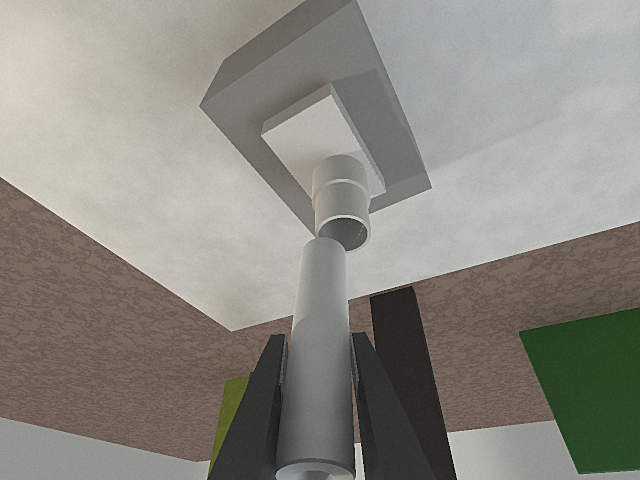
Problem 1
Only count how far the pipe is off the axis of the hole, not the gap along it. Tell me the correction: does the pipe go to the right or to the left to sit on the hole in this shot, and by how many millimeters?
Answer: To the right, 9.8 millimeters
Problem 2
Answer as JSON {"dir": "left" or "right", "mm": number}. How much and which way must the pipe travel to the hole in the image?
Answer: {"dir": "right", "mm": 9.8}
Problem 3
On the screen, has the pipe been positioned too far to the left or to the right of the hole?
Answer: It has been positioned too far to the left.
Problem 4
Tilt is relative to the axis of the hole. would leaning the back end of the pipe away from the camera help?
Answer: yes
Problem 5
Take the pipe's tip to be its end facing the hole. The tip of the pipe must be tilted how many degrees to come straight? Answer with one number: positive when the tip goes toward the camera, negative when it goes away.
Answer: +11°
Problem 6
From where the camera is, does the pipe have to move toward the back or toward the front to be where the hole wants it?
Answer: front
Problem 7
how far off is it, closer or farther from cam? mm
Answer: farther, 6.4 mm
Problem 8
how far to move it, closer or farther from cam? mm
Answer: closer, 6.4 mm
